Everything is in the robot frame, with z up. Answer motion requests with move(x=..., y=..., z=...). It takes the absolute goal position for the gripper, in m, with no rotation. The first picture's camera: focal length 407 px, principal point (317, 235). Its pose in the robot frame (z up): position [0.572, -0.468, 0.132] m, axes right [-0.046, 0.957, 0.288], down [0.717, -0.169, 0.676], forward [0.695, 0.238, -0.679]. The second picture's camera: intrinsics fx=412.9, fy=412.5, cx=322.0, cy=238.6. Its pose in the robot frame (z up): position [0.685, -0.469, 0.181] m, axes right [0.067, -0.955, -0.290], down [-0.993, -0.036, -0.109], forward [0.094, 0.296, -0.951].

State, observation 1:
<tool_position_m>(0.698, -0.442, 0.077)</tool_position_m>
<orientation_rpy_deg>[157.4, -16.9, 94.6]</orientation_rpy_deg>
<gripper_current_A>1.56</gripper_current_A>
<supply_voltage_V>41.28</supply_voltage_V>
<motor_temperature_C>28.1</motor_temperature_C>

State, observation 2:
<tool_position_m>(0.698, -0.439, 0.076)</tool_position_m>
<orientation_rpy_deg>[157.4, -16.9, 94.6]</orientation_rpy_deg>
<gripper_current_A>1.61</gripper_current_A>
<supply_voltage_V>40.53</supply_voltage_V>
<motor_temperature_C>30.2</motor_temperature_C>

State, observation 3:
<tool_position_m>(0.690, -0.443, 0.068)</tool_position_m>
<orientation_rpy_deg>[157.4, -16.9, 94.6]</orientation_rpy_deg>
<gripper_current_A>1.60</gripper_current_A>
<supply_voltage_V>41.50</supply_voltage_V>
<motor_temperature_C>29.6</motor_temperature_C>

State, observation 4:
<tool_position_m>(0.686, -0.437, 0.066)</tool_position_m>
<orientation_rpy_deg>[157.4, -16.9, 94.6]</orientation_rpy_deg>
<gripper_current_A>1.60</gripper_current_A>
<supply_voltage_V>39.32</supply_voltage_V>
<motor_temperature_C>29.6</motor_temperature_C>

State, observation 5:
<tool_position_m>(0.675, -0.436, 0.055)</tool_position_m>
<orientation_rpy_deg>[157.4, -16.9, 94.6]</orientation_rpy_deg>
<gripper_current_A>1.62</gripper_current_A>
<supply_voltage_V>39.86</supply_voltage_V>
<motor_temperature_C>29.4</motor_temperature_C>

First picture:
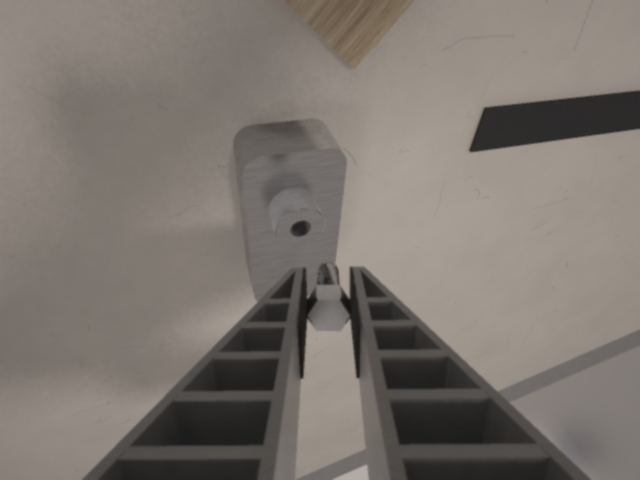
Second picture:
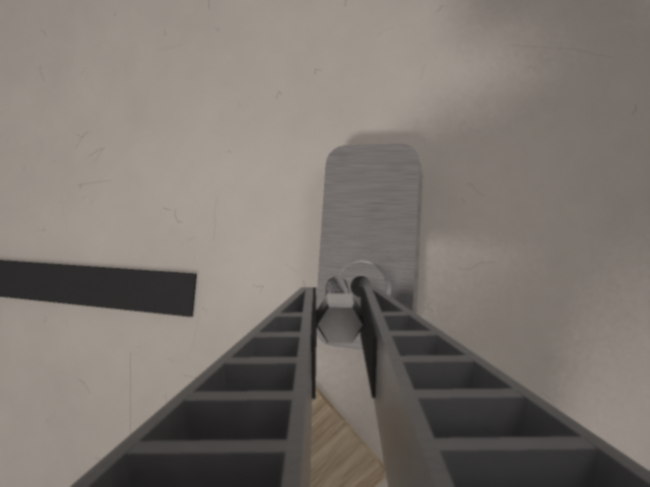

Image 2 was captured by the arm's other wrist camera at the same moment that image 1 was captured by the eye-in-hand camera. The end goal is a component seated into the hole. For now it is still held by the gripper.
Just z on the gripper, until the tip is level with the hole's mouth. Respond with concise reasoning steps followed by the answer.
Now at (0.675, -0.436, 0.055)
Move by (0.000, 0.000, -0.024)
x: 0.675 + 0.000 = 0.675
y: -0.436 + 0.000 = -0.436
z: 0.055 - 0.024 = 0.031
Answer: move(x=0.675, y=-0.436, z=0.031)
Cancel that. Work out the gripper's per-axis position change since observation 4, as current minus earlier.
(-0.011, 0.001, -0.011)
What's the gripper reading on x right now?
0.675
